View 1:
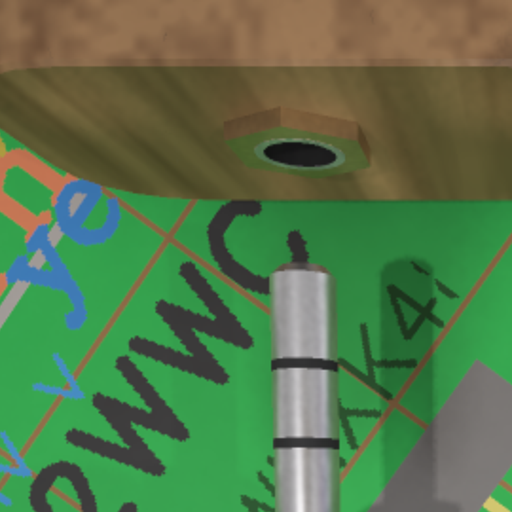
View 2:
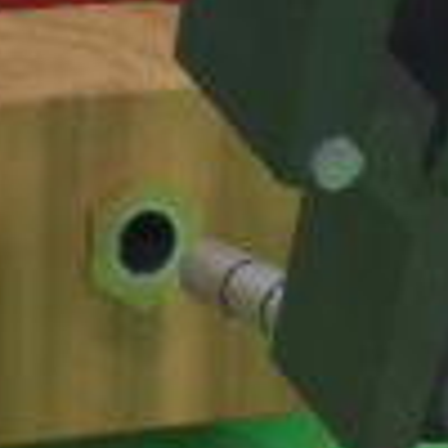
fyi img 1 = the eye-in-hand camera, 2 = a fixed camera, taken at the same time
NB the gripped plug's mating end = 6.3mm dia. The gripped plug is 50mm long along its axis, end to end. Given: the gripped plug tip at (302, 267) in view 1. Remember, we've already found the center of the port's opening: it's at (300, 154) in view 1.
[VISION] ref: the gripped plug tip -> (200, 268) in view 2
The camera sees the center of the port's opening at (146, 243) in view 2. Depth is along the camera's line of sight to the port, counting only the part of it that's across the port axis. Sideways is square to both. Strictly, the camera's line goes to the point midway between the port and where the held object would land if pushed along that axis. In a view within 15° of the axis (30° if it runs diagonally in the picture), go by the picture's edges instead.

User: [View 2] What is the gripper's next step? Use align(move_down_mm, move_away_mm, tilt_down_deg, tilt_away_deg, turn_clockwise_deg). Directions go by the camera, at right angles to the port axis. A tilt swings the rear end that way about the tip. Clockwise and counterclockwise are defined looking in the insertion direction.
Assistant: align(0.0, 0.0, 0, 0, 0)
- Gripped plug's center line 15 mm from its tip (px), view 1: (306, 424)
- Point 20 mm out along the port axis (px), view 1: (304, 366)
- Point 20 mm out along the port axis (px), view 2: (249, 291)
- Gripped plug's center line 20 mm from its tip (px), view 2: (306, 318)
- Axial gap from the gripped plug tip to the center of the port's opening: 0.0106 m
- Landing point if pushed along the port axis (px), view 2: (146, 243)
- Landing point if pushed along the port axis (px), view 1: (300, 154)
